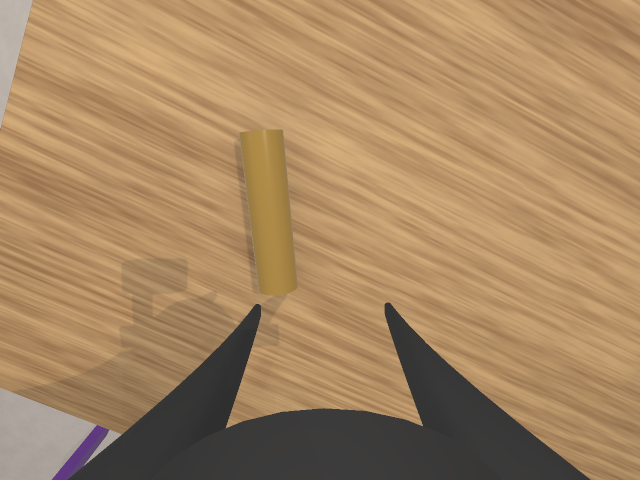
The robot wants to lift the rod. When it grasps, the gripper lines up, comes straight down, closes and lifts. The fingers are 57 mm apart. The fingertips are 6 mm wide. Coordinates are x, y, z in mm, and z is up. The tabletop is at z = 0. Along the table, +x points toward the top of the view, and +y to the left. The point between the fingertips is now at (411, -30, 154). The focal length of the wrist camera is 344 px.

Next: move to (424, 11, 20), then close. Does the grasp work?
Yes

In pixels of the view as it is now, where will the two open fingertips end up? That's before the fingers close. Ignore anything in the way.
(238, 225) and (307, 224)

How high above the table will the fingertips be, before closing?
20 mm

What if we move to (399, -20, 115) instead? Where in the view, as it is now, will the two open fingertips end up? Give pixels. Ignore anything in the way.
(255, 298) and (354, 297)

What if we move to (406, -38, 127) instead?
(283, 296) and (389, 295)
